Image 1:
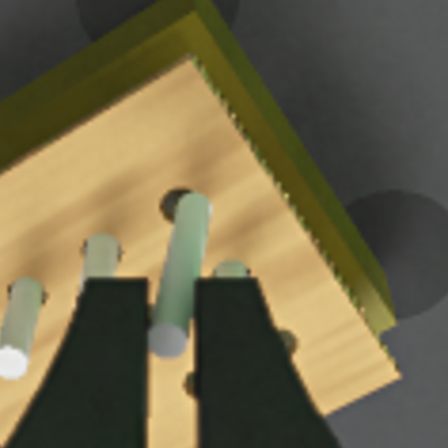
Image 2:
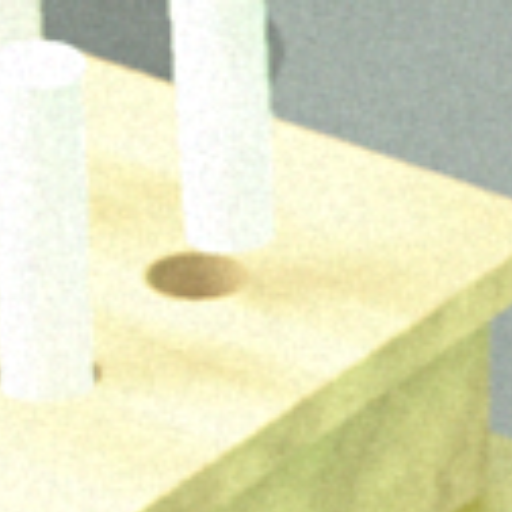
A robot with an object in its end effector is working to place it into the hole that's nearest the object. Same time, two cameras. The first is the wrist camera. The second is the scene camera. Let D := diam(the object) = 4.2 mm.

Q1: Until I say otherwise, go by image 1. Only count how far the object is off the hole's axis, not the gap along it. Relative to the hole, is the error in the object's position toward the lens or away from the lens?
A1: Toward the lens
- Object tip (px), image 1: [194, 208]
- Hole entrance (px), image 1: [180, 206]
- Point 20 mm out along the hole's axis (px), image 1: [176, 285]
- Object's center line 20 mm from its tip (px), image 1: [177, 290]
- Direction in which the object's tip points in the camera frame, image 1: [0.11, -0.51, 0.85]
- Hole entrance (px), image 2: [196, 276]
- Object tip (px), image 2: [231, 233]
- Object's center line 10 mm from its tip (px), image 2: [220, 39]
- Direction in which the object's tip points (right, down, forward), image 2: [0.01, 0.85, 0.52]
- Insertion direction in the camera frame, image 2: [-0.03, 0.82, 0.58]
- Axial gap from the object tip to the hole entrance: 3.0 mm
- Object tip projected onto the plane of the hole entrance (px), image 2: [232, 288]
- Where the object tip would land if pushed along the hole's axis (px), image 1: [195, 197]
